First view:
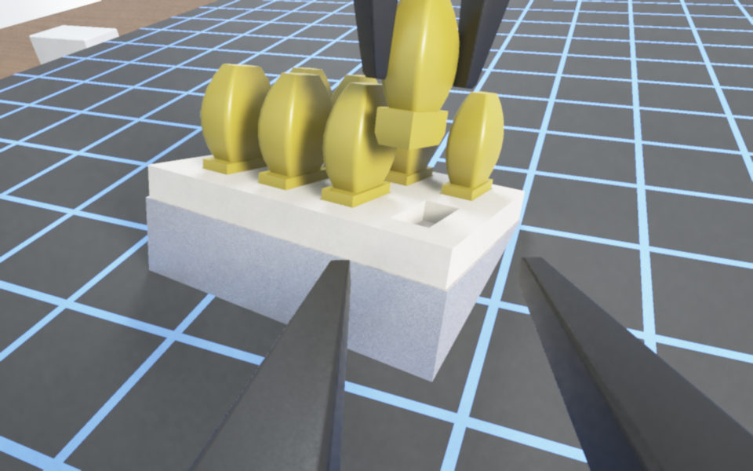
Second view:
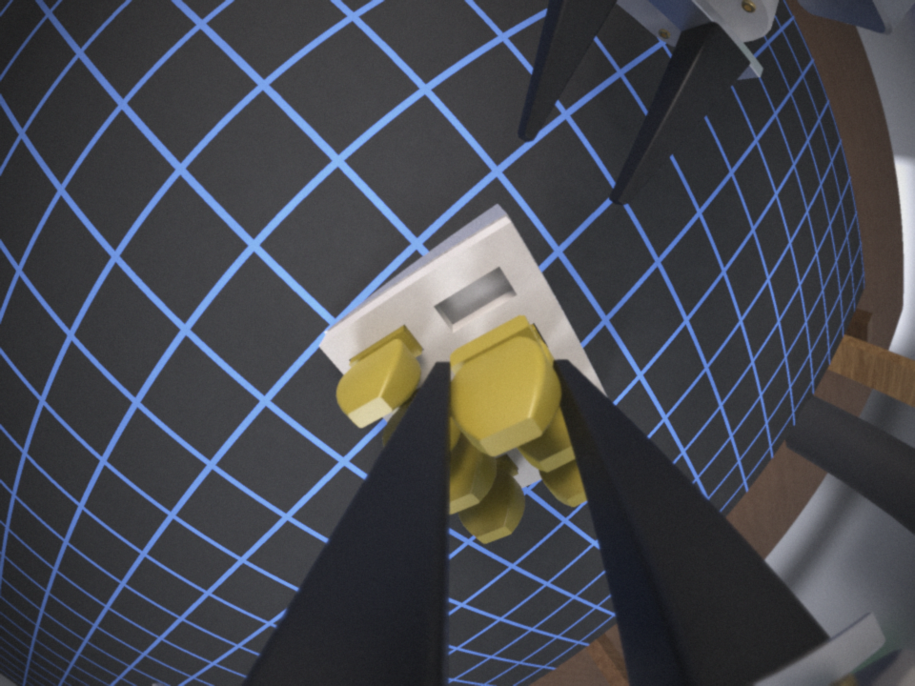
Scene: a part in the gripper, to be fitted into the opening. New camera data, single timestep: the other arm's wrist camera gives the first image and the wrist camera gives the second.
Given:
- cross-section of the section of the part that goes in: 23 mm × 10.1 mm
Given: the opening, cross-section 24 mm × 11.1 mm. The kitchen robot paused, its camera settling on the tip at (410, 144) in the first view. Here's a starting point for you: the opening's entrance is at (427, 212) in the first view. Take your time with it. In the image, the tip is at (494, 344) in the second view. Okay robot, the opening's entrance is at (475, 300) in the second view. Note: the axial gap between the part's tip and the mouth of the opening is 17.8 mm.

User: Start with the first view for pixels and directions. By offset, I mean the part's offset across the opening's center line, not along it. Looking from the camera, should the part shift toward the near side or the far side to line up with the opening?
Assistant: Near side
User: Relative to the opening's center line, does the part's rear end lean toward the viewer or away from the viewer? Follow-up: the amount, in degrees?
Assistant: Away, 2°
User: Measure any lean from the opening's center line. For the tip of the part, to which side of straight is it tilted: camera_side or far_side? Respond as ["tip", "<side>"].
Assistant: ["tip", "camera_side"]
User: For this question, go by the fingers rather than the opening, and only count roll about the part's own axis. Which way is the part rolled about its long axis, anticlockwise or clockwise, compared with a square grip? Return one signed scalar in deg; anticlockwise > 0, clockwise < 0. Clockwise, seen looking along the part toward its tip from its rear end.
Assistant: 31
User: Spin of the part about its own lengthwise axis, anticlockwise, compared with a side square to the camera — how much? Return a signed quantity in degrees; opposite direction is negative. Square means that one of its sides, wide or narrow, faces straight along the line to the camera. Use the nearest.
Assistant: -24
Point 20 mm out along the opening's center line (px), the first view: (437, 141)
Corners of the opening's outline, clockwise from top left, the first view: (390, 217), (425, 200), (460, 208), (429, 228)
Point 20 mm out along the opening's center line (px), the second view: (480, 327)
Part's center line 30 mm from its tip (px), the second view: (506, 412)
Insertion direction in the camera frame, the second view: [-0.02, -0.46, 0.89]
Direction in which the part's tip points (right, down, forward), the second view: [0.00, -0.48, 0.88]
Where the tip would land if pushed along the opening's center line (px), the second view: (488, 318)
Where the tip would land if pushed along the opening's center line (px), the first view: (402, 207)
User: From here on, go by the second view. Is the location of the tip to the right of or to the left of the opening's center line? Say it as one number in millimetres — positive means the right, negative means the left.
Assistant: 3.0
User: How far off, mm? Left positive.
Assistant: -3.0 mm
